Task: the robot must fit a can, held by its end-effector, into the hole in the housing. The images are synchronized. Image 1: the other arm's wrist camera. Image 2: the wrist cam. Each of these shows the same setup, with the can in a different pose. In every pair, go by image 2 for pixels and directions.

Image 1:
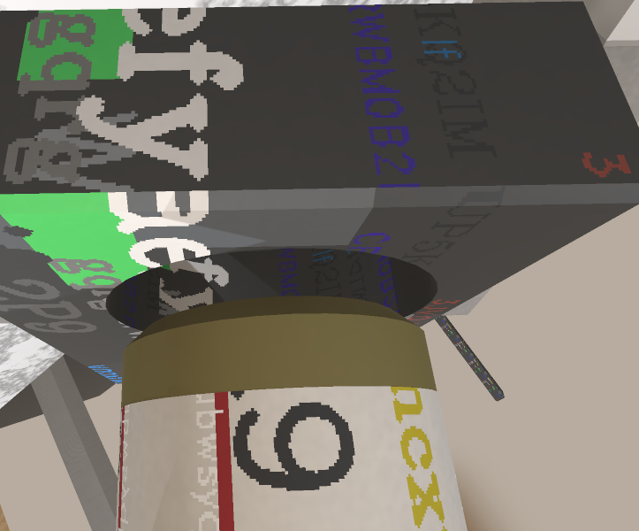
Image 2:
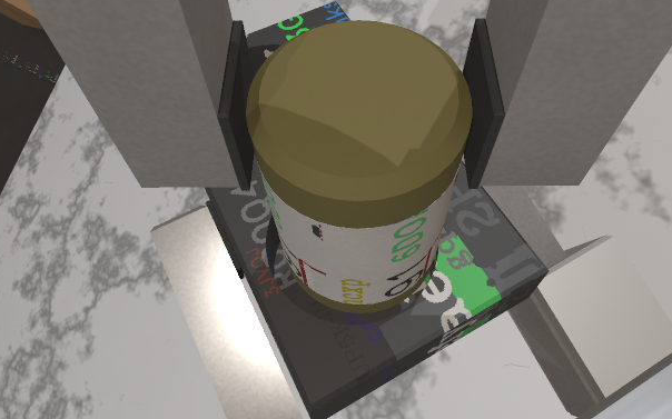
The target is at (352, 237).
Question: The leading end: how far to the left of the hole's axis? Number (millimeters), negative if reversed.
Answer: -1.6

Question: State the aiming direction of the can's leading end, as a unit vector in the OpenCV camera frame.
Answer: [0.03, 0.57, 0.82]

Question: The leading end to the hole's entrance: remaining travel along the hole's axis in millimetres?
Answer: 3.2 mm

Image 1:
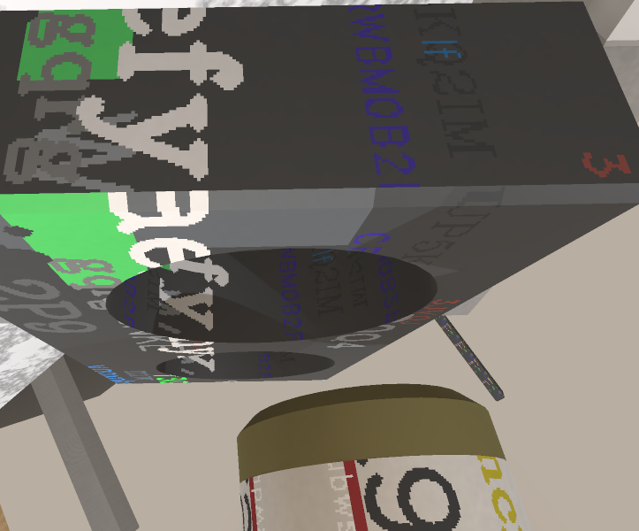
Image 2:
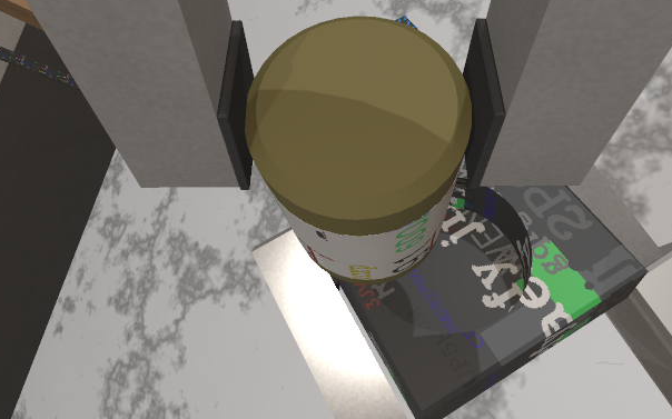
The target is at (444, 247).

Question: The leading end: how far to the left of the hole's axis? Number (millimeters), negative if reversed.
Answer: +15.1

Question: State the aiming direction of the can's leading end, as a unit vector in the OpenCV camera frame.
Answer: [0.08, 0.42, 0.90]

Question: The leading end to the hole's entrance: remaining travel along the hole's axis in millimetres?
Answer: 10.9 mm

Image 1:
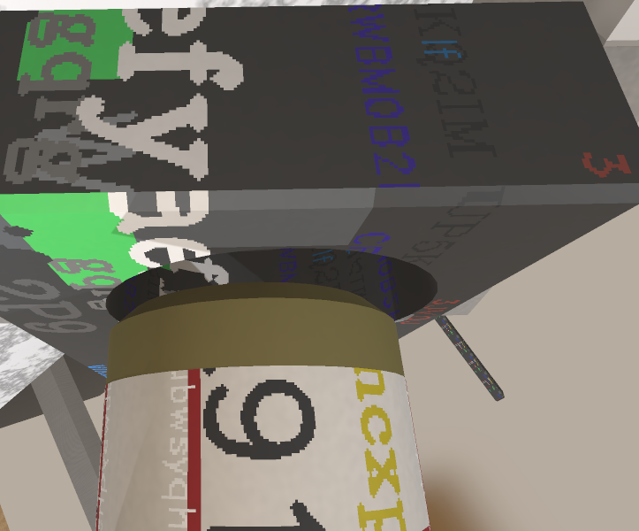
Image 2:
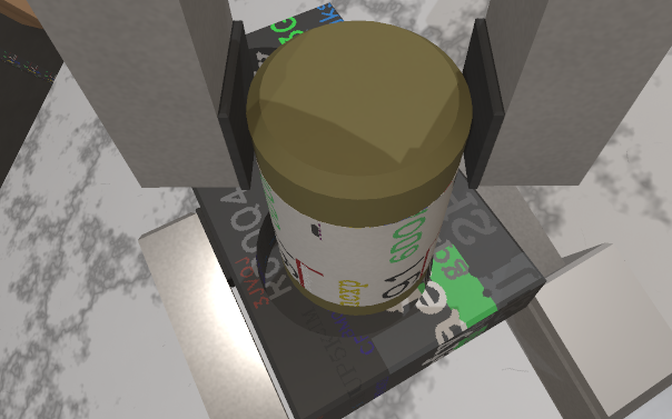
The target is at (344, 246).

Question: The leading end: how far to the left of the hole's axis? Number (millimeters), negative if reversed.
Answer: -2.3

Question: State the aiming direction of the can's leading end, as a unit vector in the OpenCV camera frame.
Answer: [0.01, 0.58, 0.82]

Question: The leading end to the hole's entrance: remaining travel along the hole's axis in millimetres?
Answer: 1.4 mm
